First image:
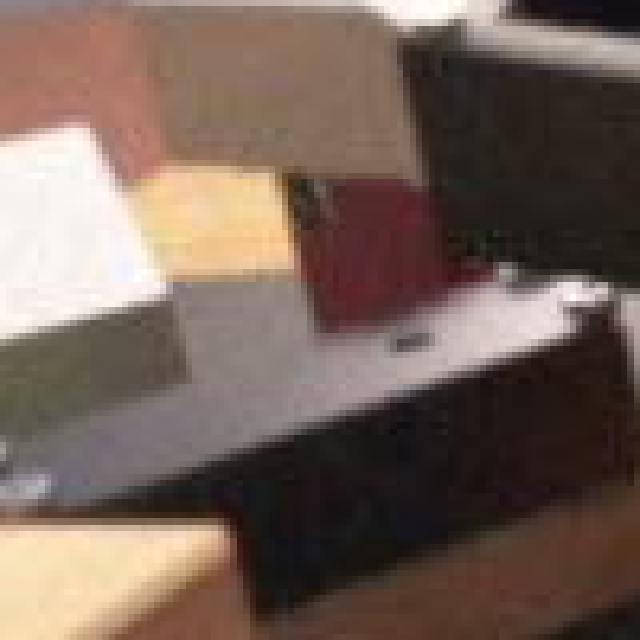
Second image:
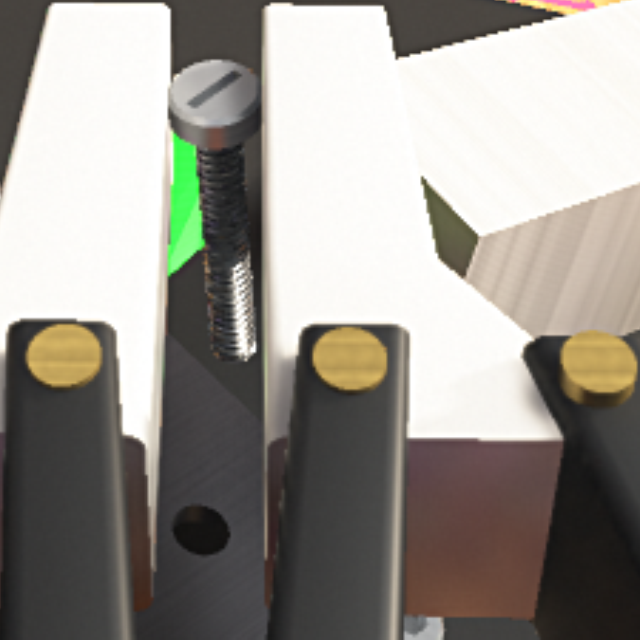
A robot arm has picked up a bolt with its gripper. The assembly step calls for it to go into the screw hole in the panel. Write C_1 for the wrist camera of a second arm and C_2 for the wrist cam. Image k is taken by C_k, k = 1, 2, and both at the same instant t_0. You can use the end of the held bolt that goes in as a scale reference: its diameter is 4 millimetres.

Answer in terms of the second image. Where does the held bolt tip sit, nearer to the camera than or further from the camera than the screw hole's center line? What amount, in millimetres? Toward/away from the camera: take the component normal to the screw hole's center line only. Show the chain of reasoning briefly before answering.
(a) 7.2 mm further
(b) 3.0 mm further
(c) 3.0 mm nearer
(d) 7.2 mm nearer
The second image: leading end at (233, 346), screw hole at (200, 529)
The first image: leading end at (314, 224), screw hole at (411, 343)
Let g be the gap along the axis, d the offset away from the second image's camera, and s the offset to the right in the second image
s ≈ -1.6 mm
In the second image it looks 14.7 mm out along the axis: 0.65 g + 0.76 d + 0.01 s = 14.7
In the first image it looks 14.6 mm out along the axis: 0.96 g + 0.18 d + 0.22 s = 14.6
Solving: g = 14.2 mm, d = 7.2 mm
Final answer: a

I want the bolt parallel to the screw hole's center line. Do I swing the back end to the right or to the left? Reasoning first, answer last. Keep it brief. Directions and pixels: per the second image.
Leading end at (233, 346)
20 mm back along its center line: (221, 175)
If it were straight, that would be at (283, 169)
The difference has a component of 57.7 px to the left
At about 12.43 px/mm, that's 57.7 / 12.43 = 4.6 mm
Its back end leans asin(4.6 / 20) = 13° that way, so its leading end points to the right
Final answer: right

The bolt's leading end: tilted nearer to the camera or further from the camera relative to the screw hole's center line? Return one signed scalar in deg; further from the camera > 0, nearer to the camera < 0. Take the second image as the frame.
7
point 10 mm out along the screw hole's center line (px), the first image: (389, 255)
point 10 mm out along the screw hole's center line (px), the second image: (224, 449)
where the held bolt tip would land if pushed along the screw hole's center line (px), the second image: (201, 460)
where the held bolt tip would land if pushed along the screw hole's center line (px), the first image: (347, 350)

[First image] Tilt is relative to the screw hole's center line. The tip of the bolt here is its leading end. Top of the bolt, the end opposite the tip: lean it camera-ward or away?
Away

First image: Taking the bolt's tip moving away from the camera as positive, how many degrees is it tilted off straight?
15°
